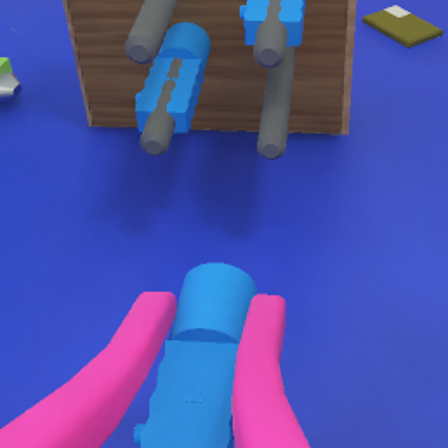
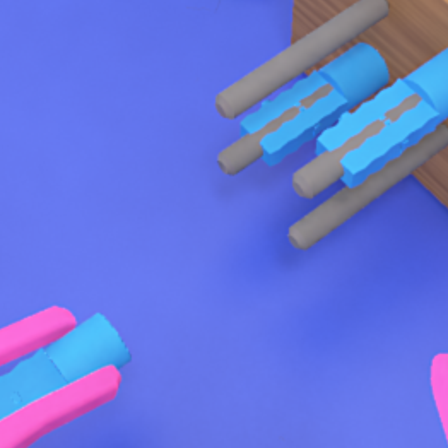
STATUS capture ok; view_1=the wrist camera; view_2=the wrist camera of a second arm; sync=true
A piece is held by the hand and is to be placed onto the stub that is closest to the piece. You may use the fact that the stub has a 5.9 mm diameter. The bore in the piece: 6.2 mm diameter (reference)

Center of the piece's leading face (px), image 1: (220,287)
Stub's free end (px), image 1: (270,151)
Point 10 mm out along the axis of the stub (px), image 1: (266,182)
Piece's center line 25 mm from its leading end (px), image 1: (191,429)
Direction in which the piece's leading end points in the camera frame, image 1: [0.07, -0.67, 0.74]
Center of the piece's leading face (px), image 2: (115,336)
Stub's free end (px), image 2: (293,241)
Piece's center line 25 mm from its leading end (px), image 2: (6,412)
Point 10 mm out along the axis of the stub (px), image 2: (256,269)
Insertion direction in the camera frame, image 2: [0.78, -0.56, 0.29]
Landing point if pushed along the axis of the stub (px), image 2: (280,217)
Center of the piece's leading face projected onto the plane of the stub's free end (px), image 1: (247,133)
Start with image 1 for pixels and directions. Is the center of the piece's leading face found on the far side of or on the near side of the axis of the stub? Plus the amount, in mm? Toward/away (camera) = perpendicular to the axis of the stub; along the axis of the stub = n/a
Near side, 3.5 mm
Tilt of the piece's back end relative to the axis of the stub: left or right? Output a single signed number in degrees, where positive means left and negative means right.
1.2
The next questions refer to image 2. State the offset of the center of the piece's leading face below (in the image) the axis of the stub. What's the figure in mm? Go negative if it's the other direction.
-5.8
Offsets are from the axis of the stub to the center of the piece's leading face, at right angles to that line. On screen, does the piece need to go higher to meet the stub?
No
